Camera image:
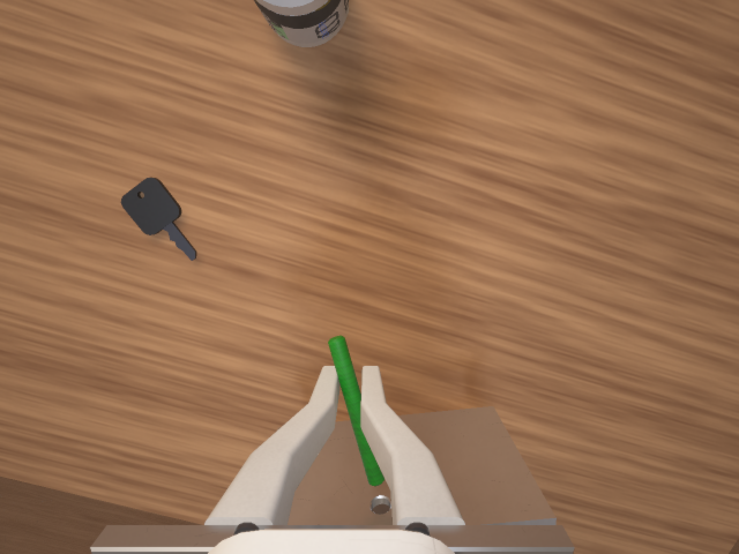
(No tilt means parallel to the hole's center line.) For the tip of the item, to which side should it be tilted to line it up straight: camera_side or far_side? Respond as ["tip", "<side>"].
["tip", "far_side"]
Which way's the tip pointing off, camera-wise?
Toward the camera.
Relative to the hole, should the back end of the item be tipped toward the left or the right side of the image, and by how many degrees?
Toward the right side, 9 degrees
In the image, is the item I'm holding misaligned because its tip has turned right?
Yes
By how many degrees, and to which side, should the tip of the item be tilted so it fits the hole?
9° to the left
